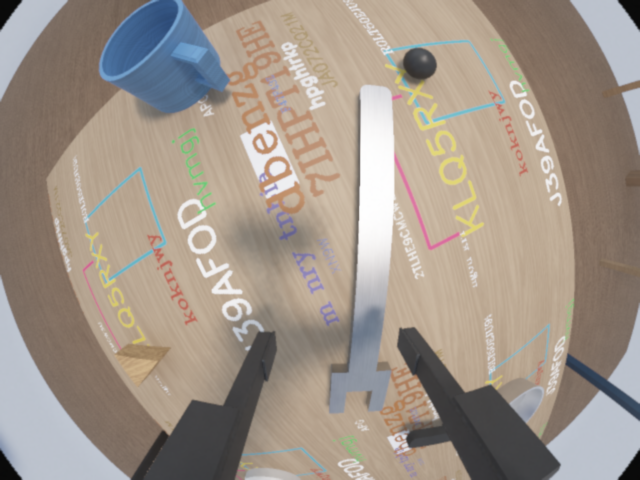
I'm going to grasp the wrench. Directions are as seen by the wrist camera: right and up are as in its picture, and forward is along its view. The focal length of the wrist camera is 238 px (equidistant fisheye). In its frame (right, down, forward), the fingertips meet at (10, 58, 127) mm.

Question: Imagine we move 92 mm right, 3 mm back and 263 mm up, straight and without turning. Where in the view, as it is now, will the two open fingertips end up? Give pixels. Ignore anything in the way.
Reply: (397, 3) and (466, 22)

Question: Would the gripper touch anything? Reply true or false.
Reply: false
